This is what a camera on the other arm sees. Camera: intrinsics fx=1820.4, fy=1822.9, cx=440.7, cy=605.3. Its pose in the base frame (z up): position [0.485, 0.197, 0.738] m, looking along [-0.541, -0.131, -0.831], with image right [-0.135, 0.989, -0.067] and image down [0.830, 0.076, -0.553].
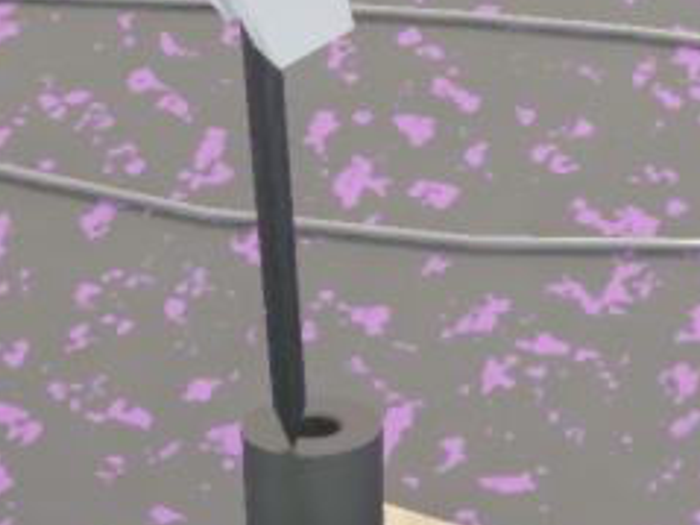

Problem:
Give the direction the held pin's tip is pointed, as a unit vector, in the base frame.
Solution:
[0.31, -0.01, -0.95]
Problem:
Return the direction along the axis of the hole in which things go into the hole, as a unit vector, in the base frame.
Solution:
[0.45, 0.00, -0.89]
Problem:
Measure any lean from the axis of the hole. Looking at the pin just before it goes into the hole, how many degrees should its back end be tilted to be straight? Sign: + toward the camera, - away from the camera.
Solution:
-8°
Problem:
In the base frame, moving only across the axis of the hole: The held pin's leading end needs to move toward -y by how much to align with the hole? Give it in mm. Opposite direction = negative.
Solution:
-0.4
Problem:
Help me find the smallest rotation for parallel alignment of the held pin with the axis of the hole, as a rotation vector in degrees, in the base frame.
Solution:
[0, -8, 0]
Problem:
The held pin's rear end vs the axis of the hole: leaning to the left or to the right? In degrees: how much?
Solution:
2 deg left
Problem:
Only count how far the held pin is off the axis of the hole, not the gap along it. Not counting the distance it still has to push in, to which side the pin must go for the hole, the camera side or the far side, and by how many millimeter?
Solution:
To the far side, 3.0 mm.
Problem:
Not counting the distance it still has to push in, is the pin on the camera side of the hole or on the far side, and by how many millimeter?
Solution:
On the camera side, 3.0 mm.
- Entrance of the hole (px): (311, 425)
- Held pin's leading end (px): (293, 445)
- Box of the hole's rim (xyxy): [282, 413, 340, 437]
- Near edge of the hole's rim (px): (312, 437)
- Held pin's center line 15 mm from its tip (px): (273, 199)
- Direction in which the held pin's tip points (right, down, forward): [0.02, 0.79, 0.62]
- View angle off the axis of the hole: 66 deg
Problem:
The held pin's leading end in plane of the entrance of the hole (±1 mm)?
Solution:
Yes
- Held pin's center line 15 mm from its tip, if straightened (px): (281, 184)
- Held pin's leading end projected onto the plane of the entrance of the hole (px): (293, 448)
